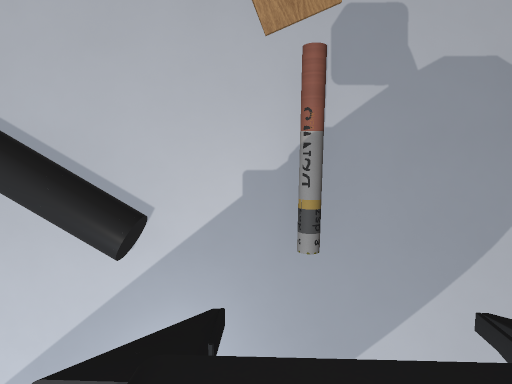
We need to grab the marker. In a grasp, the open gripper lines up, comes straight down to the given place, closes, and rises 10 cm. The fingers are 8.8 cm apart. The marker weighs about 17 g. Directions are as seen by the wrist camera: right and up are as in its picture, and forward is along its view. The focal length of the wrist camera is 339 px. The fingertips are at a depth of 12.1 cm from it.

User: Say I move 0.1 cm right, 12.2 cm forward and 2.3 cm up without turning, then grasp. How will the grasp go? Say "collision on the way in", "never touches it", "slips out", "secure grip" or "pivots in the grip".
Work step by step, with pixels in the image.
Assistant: Open fingertips: (241, 223) and (364, 223)
Their height above the table: 0.5 cm
Way in: clear.
The fingers overlap it by 1.1 cm from their tips.
Width at the pads: 1.5 cm
Once gripped, the pads press on it head-on.
Weight: about 17 g
Center of mass: (311, 151), 5.1 cm horizontally from the middle of where it's gripped
The pads can hold that.
Answer: secure grip
